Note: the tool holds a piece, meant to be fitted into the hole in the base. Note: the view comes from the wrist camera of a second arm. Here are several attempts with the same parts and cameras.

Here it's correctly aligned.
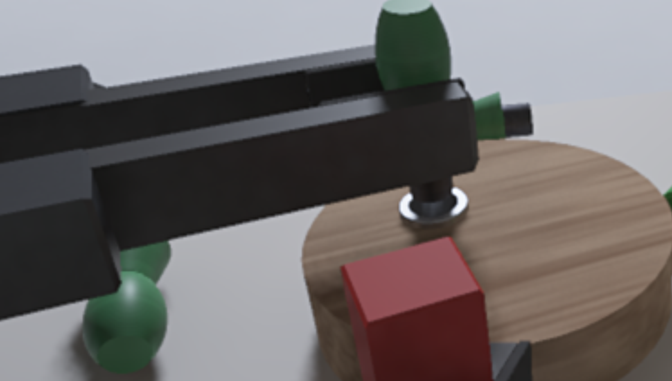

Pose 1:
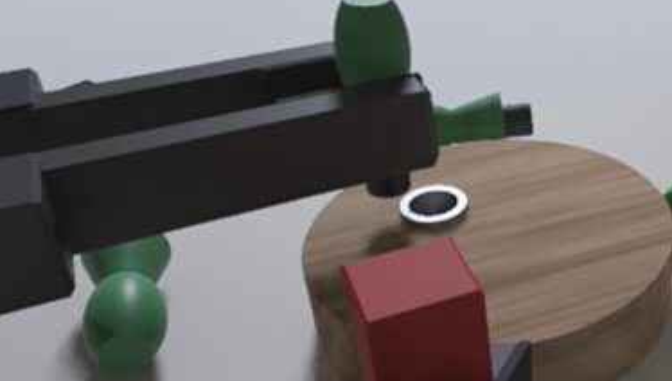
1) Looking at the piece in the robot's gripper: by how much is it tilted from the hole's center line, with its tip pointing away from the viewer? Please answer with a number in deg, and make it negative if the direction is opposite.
0.0
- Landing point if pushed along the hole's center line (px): (391, 203)

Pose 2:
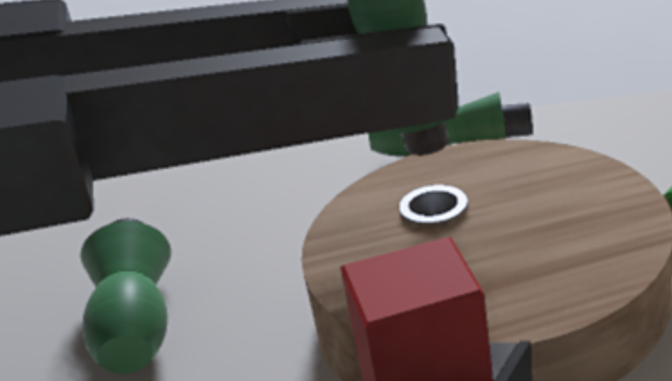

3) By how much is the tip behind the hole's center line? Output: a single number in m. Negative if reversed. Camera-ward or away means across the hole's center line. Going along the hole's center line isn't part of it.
0.0057
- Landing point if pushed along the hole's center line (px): (434, 189)

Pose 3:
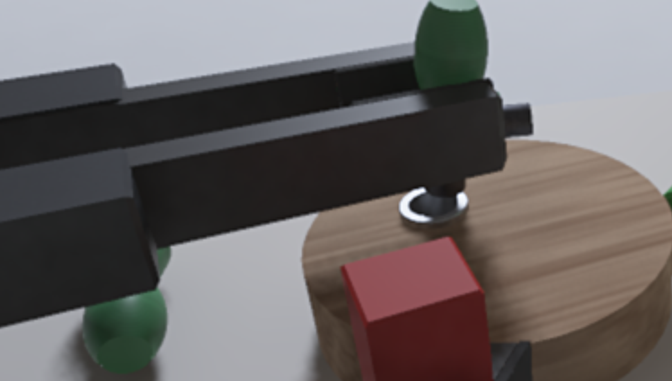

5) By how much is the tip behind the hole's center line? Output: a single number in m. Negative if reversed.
0.0006
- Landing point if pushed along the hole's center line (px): (445, 200)

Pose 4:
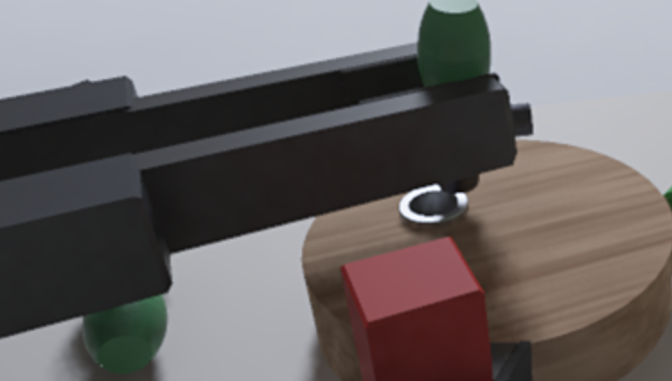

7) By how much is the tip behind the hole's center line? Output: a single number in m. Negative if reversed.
0.0016

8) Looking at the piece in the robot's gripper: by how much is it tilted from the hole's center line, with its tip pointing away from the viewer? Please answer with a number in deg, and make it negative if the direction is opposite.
4.4
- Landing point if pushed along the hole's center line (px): (459, 196)

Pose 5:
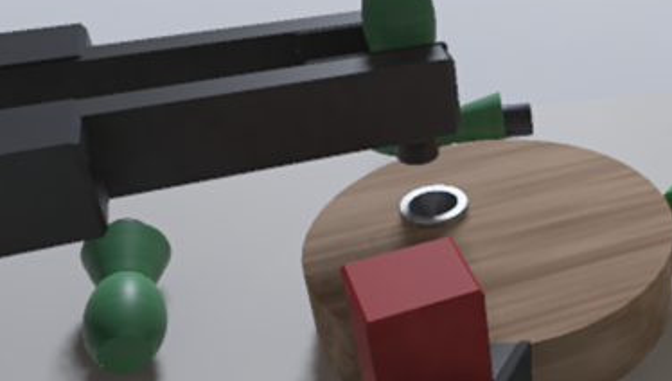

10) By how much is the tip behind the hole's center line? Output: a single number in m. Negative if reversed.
0.0098

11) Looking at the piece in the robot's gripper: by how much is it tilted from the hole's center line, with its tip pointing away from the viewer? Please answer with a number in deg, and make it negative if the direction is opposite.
0.0
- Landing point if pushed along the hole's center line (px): (421, 181)

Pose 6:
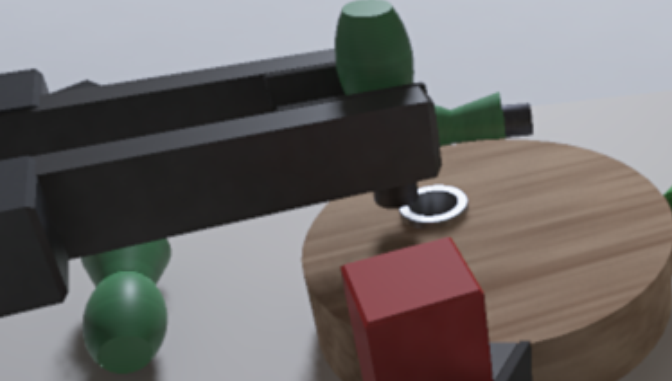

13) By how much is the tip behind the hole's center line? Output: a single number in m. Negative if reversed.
-0.0012

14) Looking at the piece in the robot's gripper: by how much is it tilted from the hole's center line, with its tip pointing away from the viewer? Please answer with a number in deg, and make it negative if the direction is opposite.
0.0
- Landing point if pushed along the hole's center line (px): (398, 210)

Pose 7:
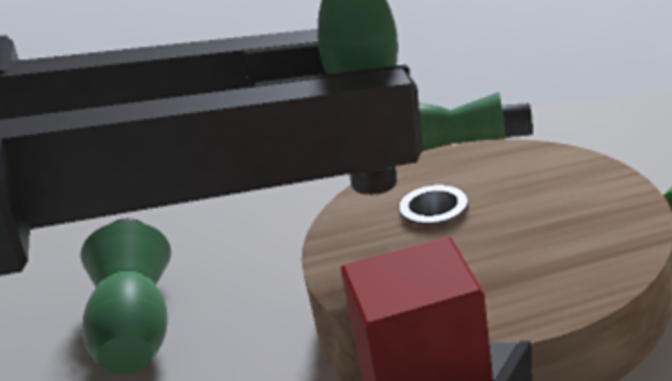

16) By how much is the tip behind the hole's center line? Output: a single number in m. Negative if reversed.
-0.0020

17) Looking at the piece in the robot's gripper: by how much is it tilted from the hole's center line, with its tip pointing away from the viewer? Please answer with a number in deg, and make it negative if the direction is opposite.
-0.6
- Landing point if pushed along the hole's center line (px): (379, 216)
